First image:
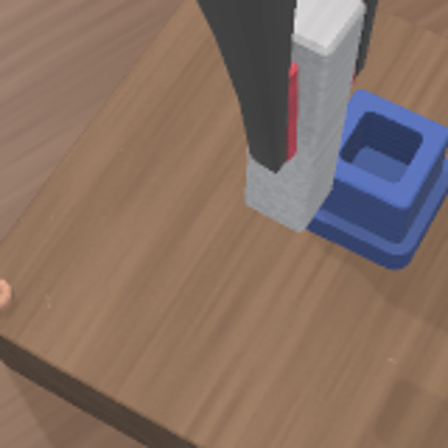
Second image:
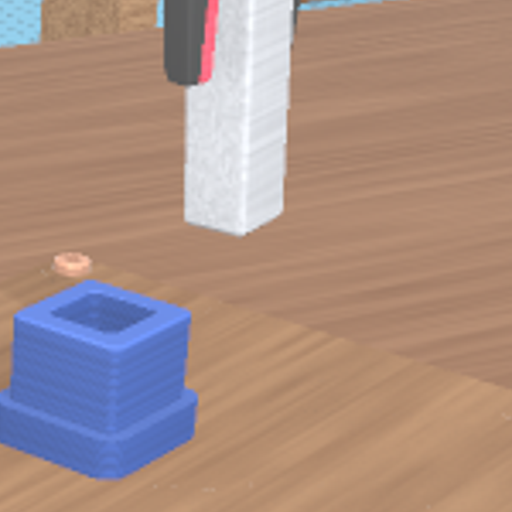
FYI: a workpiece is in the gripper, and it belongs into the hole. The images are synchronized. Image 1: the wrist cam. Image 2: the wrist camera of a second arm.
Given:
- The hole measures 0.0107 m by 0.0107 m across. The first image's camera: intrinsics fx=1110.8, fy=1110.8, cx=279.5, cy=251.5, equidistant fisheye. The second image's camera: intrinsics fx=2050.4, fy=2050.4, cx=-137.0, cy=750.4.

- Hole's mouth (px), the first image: (381, 145)
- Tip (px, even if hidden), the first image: (288, 196)
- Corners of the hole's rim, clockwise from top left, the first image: (367, 108), (426, 135), (397, 185), (336, 157)
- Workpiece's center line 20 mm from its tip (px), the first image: (298, 115)
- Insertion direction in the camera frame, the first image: [0.01, 0.45, 0.89]
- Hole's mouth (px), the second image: (103, 311)
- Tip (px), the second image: (232, 220)
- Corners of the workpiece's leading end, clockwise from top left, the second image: (187, 223), (224, 203), (278, 216), (241, 237)
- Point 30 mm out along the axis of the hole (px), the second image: (120, 81)
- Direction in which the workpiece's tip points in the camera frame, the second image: [0.07, 0.81, 0.58]
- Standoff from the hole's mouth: 9 mm
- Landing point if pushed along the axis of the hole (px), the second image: (226, 282)
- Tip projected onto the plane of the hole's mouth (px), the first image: (288, 224)
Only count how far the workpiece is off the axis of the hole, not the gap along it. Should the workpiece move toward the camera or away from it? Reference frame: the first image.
away
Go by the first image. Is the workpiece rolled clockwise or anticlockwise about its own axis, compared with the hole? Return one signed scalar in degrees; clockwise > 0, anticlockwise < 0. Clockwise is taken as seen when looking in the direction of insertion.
1
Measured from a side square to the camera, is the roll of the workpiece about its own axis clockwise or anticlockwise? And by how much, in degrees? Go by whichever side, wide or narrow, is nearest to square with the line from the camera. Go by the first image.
24° clockwise
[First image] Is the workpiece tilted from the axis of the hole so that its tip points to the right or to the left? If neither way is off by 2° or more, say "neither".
Left
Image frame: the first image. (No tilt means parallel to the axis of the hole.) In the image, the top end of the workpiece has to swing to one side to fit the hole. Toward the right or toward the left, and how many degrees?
Toward the left, 4°
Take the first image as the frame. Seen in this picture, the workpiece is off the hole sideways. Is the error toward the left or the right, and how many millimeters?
Toward the left, 14 mm
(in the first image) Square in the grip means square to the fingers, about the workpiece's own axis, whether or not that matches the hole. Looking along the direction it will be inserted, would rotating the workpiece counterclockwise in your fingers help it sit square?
No
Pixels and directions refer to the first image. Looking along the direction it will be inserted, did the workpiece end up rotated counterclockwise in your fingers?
Yes
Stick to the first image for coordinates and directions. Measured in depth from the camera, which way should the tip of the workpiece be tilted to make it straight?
Away from the camera
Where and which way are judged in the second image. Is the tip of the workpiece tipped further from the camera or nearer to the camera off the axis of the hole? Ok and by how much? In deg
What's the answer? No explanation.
2° further
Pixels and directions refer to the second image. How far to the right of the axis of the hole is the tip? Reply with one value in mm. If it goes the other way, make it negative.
16
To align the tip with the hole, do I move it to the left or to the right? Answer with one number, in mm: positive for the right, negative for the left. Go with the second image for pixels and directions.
-16
